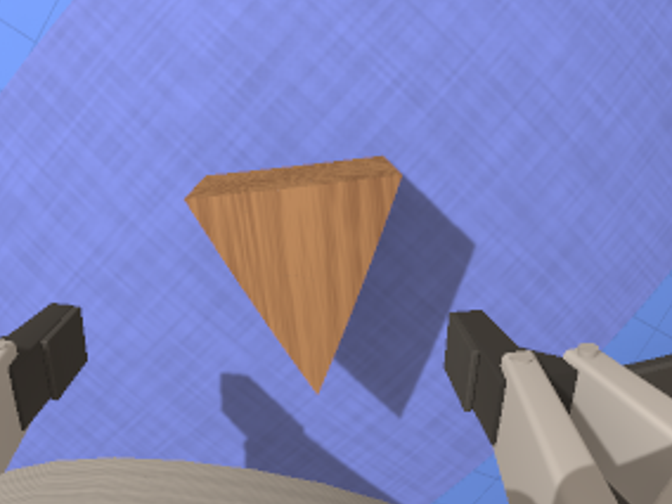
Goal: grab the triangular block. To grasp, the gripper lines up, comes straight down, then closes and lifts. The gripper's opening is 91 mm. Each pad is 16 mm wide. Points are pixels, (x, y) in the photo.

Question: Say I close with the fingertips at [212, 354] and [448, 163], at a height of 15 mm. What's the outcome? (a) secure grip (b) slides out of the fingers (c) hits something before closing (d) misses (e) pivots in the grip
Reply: a
